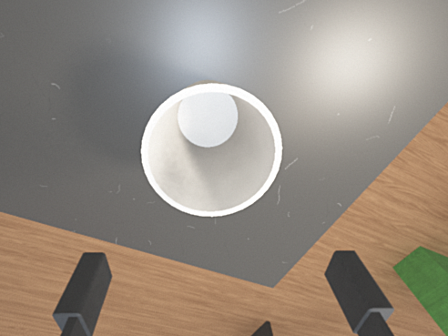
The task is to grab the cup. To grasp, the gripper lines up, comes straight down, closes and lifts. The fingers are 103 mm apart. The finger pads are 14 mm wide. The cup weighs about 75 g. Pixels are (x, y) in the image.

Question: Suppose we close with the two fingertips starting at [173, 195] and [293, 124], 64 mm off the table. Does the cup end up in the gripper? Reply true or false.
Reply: true
